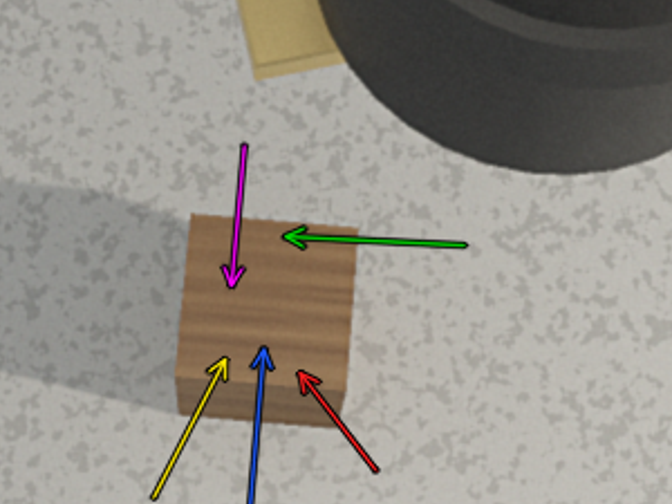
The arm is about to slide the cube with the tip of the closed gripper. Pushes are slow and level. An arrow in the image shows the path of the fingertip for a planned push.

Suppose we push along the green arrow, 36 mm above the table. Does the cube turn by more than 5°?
Yes.
